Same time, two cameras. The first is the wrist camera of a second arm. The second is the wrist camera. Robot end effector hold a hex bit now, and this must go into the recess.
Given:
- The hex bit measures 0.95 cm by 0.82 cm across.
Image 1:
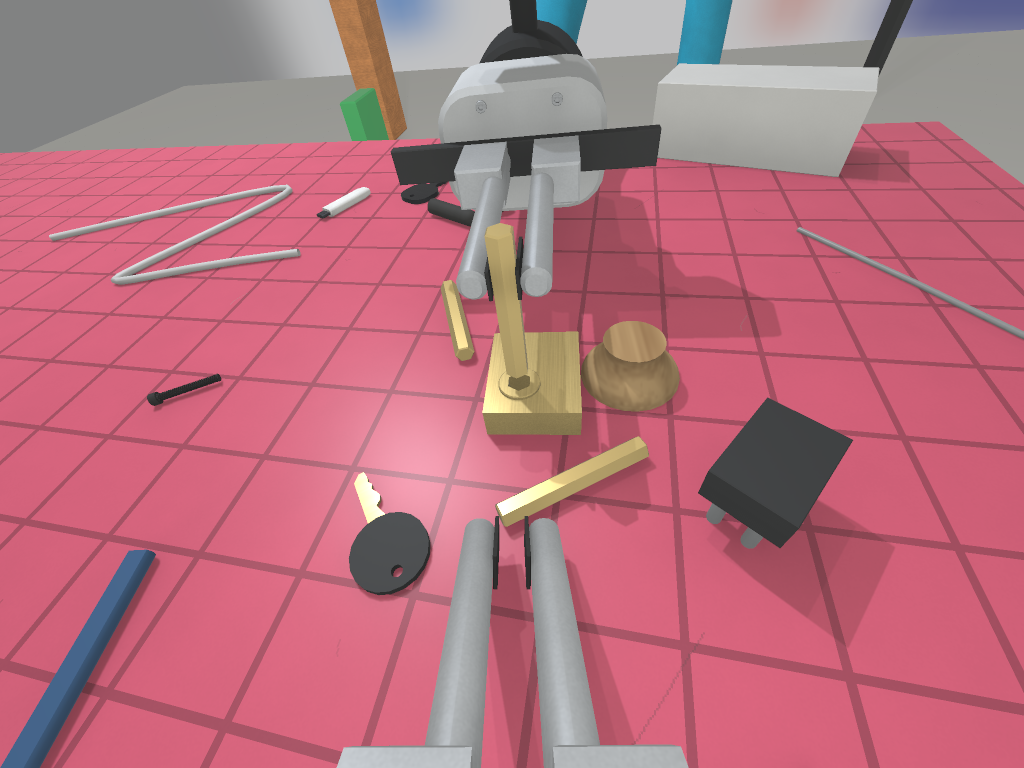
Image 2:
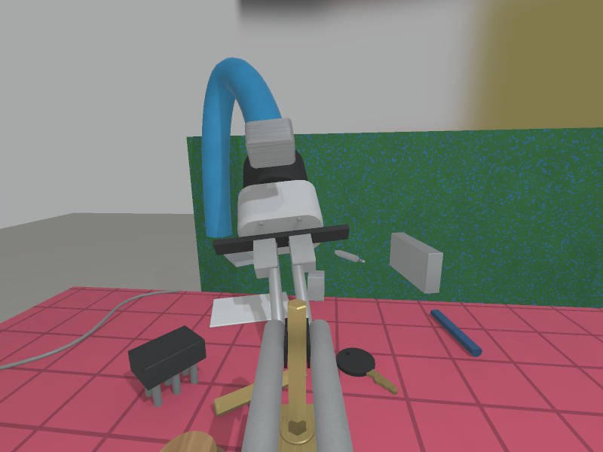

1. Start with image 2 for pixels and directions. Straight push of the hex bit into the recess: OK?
Yes. It's lined up and straight, so push it straight in.
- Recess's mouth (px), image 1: (519, 381)
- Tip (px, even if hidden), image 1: (517, 370)
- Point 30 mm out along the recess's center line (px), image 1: (512, 324)
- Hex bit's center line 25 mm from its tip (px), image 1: (511, 321)
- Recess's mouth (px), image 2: (297, 426)
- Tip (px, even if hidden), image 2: (297, 415)
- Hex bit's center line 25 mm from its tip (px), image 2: (297, 371)
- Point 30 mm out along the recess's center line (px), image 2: (296, 373)
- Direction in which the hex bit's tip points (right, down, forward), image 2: [0.00, 0.97, 0.23]
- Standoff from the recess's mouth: 6.5 mm
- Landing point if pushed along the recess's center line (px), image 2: (297, 426)
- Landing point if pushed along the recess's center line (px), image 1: (518, 381)
